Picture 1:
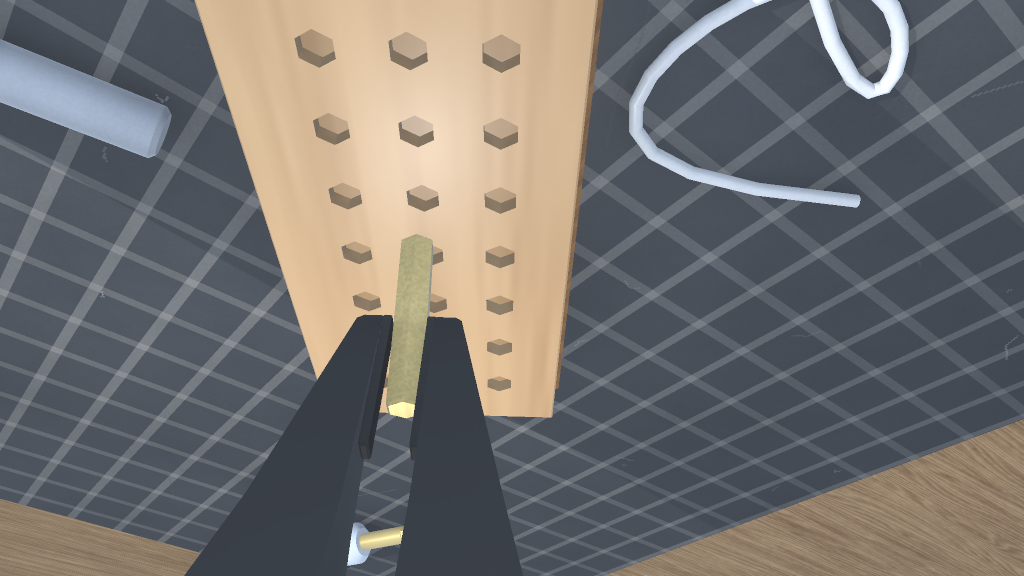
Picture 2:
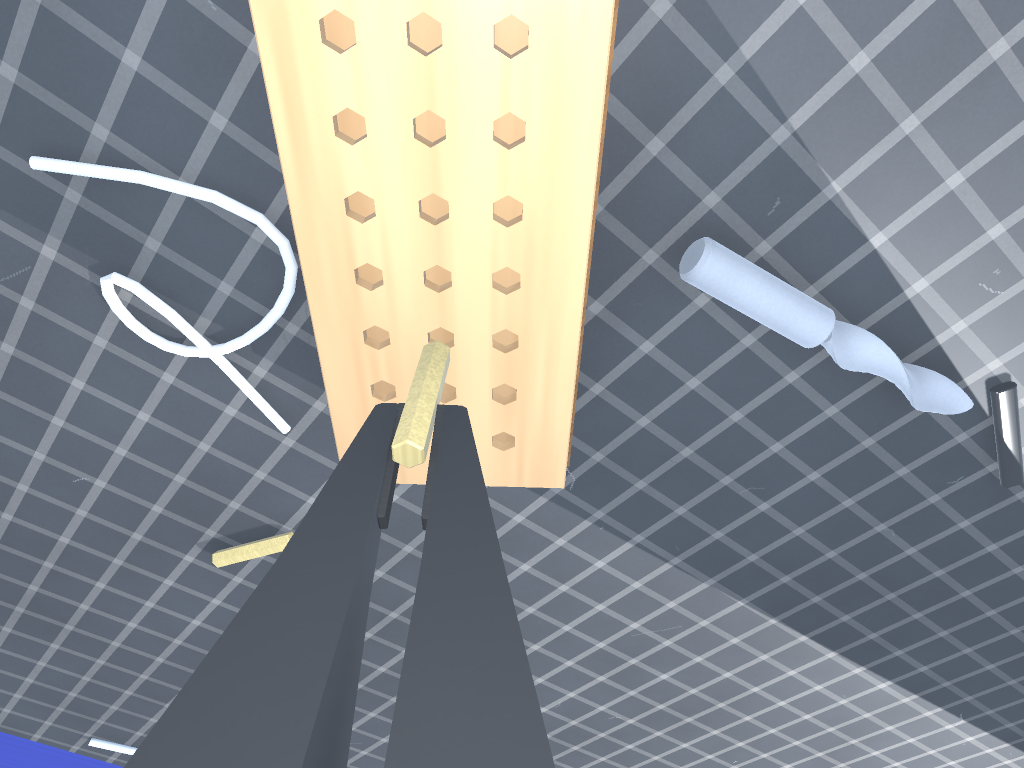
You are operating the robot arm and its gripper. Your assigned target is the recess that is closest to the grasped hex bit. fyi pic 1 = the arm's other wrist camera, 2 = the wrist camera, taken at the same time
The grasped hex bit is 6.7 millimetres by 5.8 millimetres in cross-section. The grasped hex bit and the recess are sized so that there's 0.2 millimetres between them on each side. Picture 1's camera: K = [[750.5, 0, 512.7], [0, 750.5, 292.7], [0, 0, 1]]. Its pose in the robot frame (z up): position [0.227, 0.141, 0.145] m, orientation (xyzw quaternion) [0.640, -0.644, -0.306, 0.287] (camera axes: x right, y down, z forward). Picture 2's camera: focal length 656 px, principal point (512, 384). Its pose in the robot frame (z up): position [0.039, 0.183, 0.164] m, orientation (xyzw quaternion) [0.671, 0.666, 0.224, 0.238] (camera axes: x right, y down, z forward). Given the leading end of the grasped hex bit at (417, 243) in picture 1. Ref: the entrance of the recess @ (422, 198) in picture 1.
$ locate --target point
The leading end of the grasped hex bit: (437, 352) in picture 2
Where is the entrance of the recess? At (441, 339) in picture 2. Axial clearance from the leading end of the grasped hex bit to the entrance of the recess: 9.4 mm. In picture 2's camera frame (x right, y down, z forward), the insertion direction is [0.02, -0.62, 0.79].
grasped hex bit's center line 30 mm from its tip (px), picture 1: (406, 380)
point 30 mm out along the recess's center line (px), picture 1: (405, 317)
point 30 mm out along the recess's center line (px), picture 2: (425, 423)
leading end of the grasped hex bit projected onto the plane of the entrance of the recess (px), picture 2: (441, 328)
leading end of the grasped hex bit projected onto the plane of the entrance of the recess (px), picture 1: (422, 210)

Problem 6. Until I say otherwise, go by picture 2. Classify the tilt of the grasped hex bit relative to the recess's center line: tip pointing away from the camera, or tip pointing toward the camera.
away

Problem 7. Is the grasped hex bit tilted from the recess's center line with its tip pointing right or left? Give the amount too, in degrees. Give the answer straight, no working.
right, 2.9°

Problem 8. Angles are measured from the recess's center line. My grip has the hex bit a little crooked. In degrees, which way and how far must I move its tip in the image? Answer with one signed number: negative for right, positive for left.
2.9°

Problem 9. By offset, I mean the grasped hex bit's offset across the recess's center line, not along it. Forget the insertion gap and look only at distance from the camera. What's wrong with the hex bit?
Too close to the camera.

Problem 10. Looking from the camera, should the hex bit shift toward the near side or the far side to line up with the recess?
Far side
